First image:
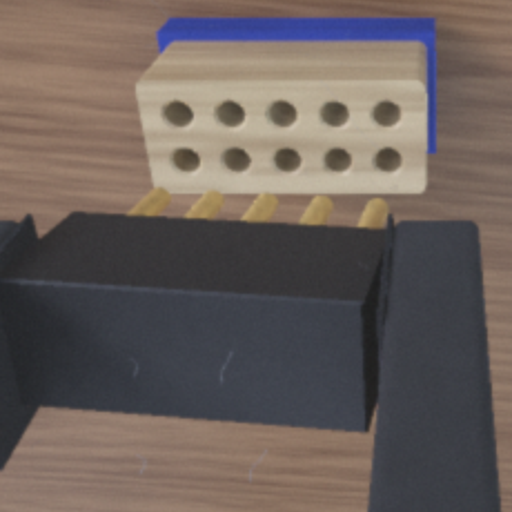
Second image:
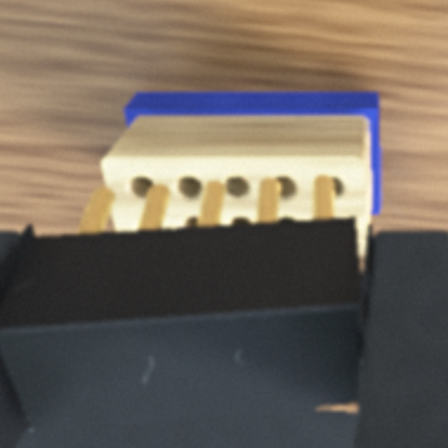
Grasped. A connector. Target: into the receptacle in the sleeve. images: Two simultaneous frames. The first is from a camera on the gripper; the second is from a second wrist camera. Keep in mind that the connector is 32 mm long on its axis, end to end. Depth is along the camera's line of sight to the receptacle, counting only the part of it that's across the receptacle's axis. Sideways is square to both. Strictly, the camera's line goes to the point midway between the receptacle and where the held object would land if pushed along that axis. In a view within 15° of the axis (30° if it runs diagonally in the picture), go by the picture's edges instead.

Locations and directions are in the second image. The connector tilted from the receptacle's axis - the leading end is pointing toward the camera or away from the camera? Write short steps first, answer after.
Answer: Leading end at [218, 210]
30 mm back along its center line: [194, 356]
If it were straight, that would be at [162, 339]
The difference has a component of 8.3 px away from the camera
At about 6.43 px/mm, that's 8.3 / 6.43 = 1.3 mm
Its rear end leans asin(1.3 / 30) = 2° that way, so its leading end points toward the camera
Final answer: Toward

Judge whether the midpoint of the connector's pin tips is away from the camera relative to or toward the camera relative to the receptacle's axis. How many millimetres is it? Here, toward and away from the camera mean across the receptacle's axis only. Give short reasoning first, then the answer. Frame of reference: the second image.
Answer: The second image: leading end at [218, 210], receptacle at [238, 208]
The first image: leading end at [269, 227], receptacle at [285, 139]
Let g be the gap along the axis, d the offset away from the second image's camera, and s the offset to the right in the second image
s ≈ -2.7 mm
In the second image it looks 1.3 mm out along the axis: 0.54 g + 0.84 d + 0.02 s = 1.3
In the first image it looks 12.9 mm out along the axis: 0.47 g - 0.88 d - 0.04 s = 12.9
Solving: g = 13.7 mm, d = -7.2 mm
Final answer: Toward, 7.2 mm

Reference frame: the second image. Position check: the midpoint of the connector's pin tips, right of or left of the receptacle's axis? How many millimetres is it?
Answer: Left, 2.7 mm

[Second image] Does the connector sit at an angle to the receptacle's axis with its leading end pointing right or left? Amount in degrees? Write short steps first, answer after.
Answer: Leading end at [218, 210]
30 mm back along its center line: [194, 356]
If it were straight, that would be at [162, 339]
The difference has a component of 36.9 px right
At about 8.59 px/mm, that's 36.9 / 8.59 = 4.3 mm
Its rear end leans asin(4.3 / 30) = 8° that way, so its leading end points left
Final answer: Left, 8°

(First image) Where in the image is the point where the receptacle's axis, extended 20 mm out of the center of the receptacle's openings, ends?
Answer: [260, 204]

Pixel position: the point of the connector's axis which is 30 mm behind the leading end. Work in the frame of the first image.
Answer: [189, 346]

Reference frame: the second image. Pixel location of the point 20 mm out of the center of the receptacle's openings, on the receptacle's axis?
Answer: [211, 275]

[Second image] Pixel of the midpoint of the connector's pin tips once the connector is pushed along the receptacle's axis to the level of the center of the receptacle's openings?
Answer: [237, 169]

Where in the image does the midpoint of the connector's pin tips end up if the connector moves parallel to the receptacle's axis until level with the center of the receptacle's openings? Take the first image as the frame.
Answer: [285, 181]

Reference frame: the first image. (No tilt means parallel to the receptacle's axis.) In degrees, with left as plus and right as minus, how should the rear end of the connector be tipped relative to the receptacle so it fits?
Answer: -8°

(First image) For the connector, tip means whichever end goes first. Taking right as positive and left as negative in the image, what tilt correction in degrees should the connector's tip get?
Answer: -8°

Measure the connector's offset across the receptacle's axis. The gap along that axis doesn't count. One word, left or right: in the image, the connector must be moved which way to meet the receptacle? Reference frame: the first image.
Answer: left

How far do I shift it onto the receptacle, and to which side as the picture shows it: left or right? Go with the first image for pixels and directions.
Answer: 2.3 mm to the left
